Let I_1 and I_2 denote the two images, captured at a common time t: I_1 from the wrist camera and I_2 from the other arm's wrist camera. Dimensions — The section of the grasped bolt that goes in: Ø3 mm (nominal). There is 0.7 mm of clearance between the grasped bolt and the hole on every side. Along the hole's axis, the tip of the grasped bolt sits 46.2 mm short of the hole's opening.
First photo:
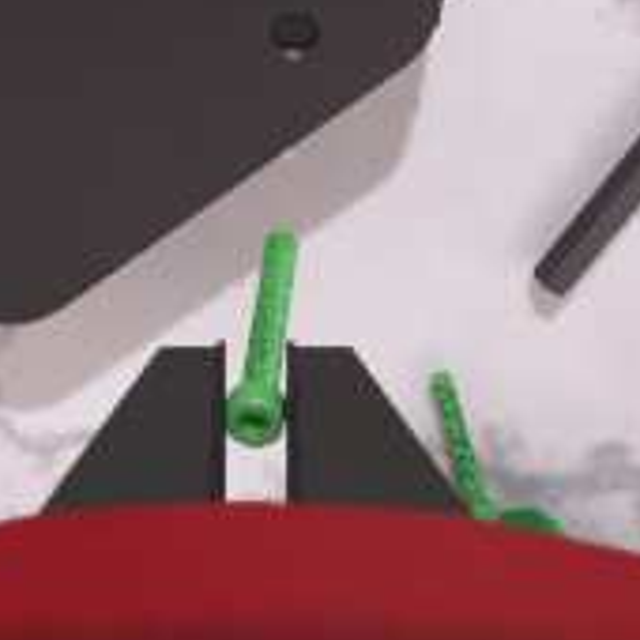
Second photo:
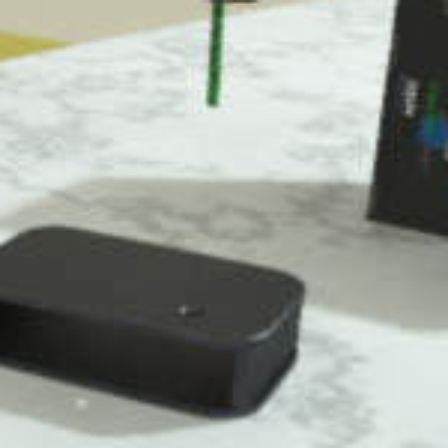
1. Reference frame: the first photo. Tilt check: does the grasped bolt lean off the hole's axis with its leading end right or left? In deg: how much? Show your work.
Leading end at (282, 242)
20 mm back along its center line: (261, 375)
If it were straight, that would be at (274, 373)
The difference has a component of 12.7 px left
At about 12.74 px/mm, that's 12.7 / 12.74 = 1.0 mm
Its tail end leans asin(1.0 / 20) = 3° that way, so its leading end points right
So: Right, 3°

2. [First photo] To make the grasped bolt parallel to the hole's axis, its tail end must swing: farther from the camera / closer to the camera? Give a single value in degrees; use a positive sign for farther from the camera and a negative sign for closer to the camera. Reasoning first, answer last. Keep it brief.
Leading end at (282, 242)
20 mm back along its center line: (261, 375)
If it were straight, that would be at (274, 373)
The difference has a component of 3.3 px farther from the camera
At about 10.43 px/mm, that's 3.3 / 10.43 = 0.3 mm
Its tail end leans asin(0.3 / 20) = 1° that way, so its leading end points closer to the camera
So: -1

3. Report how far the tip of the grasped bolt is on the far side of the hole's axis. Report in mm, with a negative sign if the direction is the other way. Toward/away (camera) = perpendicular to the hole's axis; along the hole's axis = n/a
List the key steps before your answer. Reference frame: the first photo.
The first photo: leading end at (282, 242), hole at (295, 35)
The second photo: leading end at (212, 106), hole at (192, 312)
Let g be the gap along the axis, d the offset away from the first photo's camera, and s the offset to the right in the first photo
s ≈ 0.0 mm
In the first photo it looks 18.3 mm out along the axis: 0.41 g + 0.91 d = 18.3
In the second photo it looks 42.6 mm out along the axis: 0.92 g - 0.18 d - 0.34 s = 42.6
Solving: g = 46.2 mm, d = -0.7 mm
So: -0.7

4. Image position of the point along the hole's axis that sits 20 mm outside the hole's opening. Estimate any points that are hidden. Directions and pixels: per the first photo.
(290, 115)

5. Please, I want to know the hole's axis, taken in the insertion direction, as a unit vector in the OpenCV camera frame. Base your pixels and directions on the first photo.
[0.04, -0.49, 0.87]

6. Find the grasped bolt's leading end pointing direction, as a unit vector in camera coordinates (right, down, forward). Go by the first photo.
[0.09, -0.50, 0.86]

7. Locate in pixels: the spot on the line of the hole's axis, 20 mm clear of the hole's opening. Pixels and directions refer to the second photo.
(199, 225)

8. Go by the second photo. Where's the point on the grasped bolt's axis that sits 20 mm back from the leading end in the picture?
(218, 9)

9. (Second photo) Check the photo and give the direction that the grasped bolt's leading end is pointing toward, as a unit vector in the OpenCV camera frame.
[-0.08, 0.93, 0.36]

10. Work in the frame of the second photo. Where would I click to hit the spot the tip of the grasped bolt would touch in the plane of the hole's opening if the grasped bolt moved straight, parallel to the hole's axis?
(194, 311)

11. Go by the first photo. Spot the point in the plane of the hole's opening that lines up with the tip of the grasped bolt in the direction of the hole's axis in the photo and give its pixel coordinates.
(295, 32)

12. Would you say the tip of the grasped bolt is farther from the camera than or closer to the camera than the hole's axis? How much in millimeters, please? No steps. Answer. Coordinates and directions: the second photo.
Farther, 0.2 mm
